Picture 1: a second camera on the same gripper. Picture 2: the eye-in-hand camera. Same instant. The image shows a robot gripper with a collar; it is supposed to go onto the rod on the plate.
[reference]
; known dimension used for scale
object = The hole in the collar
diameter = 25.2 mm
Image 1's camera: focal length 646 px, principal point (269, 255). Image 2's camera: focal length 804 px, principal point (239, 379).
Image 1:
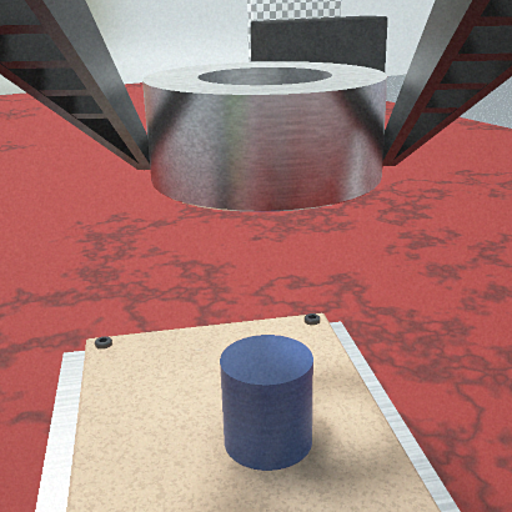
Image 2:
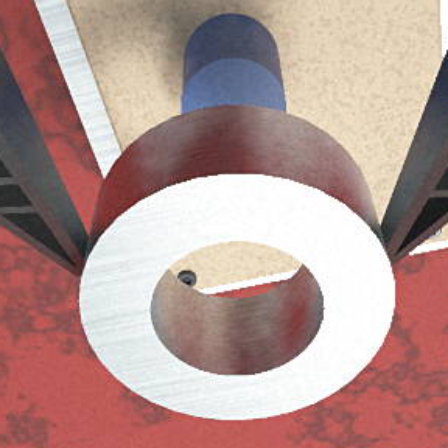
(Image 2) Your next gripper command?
It's lined up and straight, so slide it straight on.
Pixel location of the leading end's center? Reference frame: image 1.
(266, 175)
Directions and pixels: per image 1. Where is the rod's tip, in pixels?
(266, 358)
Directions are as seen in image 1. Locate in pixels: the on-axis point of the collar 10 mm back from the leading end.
(265, 125)
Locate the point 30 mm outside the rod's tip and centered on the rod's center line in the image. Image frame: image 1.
(264, 232)
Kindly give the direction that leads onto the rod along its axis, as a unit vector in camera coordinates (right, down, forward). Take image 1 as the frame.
[0.02, 0.92, 0.39]
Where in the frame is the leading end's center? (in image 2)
(234, 236)
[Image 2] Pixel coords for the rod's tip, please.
(233, 110)
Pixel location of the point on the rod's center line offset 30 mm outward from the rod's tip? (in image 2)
(237, 191)
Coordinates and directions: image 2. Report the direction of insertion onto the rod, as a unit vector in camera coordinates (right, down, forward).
[-0.03, -0.70, 0.71]
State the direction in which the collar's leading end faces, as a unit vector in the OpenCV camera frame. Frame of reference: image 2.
[-0.03, -0.70, 0.71]
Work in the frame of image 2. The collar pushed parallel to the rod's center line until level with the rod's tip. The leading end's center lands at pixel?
(230, 116)
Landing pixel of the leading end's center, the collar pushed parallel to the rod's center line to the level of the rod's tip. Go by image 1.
(269, 354)
